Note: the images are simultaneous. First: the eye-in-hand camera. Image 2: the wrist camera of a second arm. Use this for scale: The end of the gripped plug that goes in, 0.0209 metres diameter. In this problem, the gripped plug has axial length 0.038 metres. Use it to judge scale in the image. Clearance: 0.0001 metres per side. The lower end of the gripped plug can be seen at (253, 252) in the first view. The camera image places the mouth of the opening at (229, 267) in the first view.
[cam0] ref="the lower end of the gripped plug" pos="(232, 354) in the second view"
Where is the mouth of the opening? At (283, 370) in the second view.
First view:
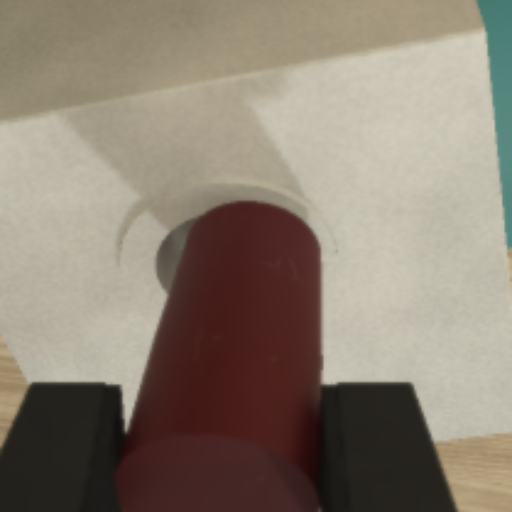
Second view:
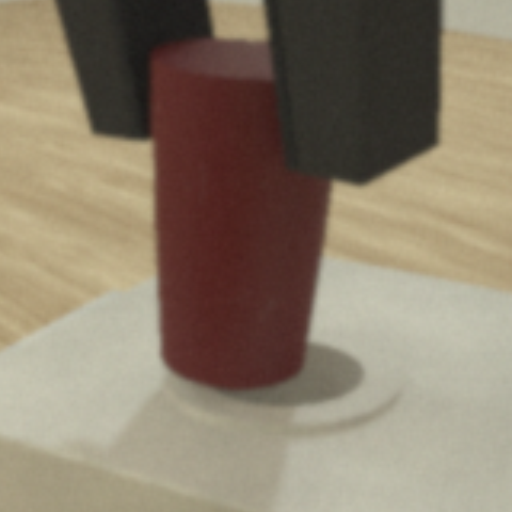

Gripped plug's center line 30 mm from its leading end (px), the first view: (225, 433)
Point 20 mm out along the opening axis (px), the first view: (225, 377)
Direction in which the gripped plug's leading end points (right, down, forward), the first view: [0.10, -0.62, 0.78]
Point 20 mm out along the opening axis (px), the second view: (283, 223)
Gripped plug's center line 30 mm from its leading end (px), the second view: (245, 127)
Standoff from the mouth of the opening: 3.1 mm
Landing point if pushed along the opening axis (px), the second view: (233, 377)
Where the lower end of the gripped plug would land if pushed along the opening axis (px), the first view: (253, 237)
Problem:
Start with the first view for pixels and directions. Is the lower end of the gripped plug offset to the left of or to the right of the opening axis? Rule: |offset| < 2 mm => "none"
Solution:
Right
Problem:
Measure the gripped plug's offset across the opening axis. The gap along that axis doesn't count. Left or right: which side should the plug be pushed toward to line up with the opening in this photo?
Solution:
left
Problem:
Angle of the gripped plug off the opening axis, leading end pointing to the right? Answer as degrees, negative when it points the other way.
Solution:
+5.8
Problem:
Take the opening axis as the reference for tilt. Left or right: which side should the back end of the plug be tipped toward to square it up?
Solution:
Right
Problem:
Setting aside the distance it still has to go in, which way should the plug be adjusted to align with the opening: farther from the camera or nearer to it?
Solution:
Farther
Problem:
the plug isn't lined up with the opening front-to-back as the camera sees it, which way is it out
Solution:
forward, toward the camera
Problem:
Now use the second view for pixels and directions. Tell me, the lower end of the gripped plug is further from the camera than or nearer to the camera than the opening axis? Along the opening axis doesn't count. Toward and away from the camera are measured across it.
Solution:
Nearer
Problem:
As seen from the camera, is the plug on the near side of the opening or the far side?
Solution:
near
